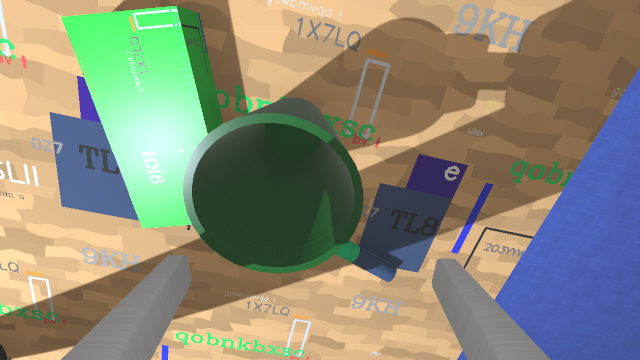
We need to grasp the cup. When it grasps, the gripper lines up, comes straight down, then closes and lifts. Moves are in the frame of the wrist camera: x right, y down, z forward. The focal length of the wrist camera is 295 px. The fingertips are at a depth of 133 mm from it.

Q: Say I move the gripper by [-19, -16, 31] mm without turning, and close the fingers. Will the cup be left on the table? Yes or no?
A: Yes

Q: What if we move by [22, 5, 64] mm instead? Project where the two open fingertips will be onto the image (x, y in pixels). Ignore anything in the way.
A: [265, 246] and [430, 248]

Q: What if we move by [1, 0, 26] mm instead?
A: [212, 253] and [416, 256]

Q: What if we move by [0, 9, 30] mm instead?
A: [213, 268] and [412, 270]

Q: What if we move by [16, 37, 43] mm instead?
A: [249, 307] and [433, 309]
